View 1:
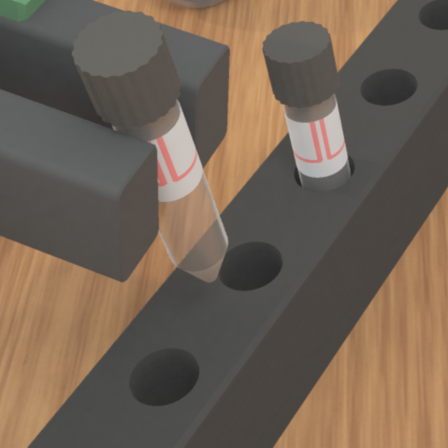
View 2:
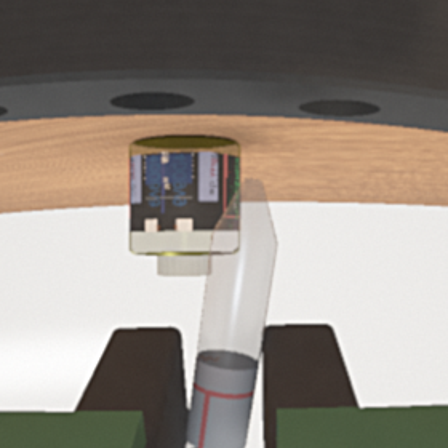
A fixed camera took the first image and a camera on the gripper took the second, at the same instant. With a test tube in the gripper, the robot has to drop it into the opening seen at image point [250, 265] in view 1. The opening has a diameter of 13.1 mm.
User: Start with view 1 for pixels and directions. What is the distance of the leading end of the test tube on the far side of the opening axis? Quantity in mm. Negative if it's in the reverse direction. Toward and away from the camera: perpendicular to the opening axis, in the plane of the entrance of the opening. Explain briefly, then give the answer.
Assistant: View 1: tip at [210, 276], opening at [250, 265]
View 2: tip at [253, 179], opening at [339, 108]
Let g be the gap along the axis, d the offset away from view 1's camera, and s the offset to the right in view 1
s ≈ -7.8 mm
In view 1 it looks 0.3 mm out along the axis: 0.7 g + 0.71 d + 0.02 s = 0.3
In view 2 it looks 11.2 mm out along the axis: 0.98 g - 0.1 d + 0.18 s = 11.2
Solving: g = 11.7 mm, d = -10.9 mm
Answer: -10.9

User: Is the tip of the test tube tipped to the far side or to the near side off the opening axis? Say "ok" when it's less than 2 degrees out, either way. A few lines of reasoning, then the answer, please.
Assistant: If it were straight, the test tube would be seen about 45° from end-on
It's seen about 36° from end-on
Its rear end leans 45 - 36 = 9° to the near side, so its tip points to the far side
Answer: Far side
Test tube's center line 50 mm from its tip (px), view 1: [137, 94]
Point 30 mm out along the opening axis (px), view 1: [217, 153]
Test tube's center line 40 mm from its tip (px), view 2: [220, 413]
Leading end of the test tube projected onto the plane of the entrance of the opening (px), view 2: [254, 106]
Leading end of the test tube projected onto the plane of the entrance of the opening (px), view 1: [223, 317]

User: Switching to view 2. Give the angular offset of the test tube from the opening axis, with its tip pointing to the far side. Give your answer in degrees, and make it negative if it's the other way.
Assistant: -3

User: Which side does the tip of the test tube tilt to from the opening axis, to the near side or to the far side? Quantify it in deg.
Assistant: Near side, 3 degrees
